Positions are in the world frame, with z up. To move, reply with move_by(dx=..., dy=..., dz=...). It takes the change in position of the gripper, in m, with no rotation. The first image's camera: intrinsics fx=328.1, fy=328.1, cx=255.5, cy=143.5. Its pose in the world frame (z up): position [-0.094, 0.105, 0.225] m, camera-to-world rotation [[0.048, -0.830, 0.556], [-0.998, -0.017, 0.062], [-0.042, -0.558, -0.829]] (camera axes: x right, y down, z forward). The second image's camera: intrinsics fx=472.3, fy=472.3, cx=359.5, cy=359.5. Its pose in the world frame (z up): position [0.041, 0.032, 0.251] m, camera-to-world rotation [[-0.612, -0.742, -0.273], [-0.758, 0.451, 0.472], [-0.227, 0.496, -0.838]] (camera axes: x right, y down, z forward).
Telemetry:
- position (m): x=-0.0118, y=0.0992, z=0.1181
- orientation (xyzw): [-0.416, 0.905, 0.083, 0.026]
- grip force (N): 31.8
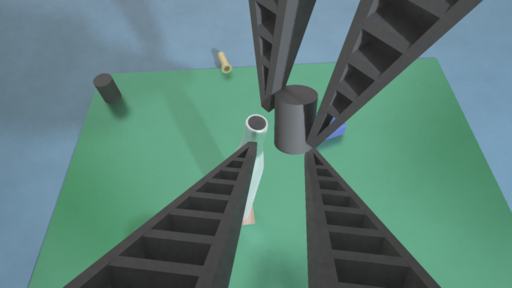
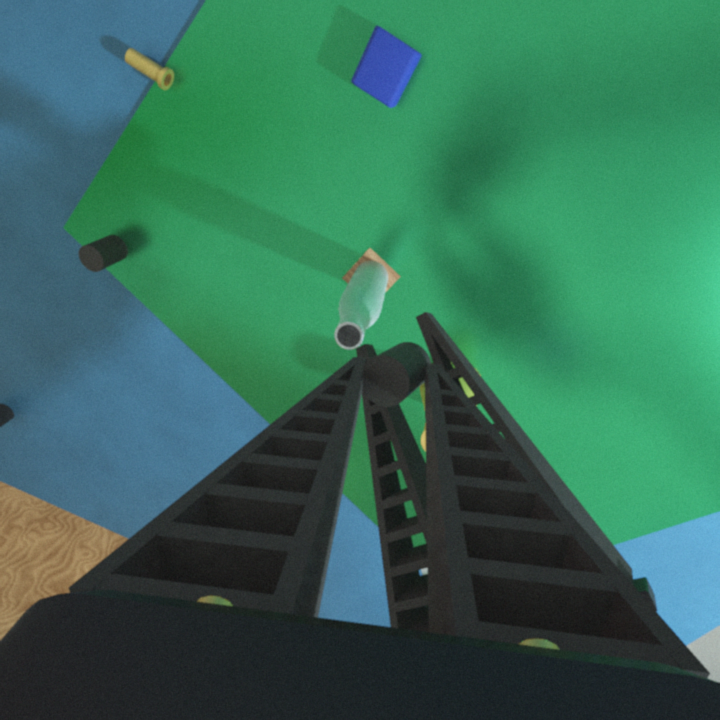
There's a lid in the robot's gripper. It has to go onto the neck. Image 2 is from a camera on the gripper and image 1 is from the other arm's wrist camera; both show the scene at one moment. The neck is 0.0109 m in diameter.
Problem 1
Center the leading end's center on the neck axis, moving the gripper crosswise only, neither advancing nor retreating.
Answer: move_by(dx=0.0183, dy=0.0143, dz=0.0020)
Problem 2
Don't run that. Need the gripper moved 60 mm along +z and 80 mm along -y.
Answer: move_by(dx=0.0000, dy=-0.0800, dz=0.0600)
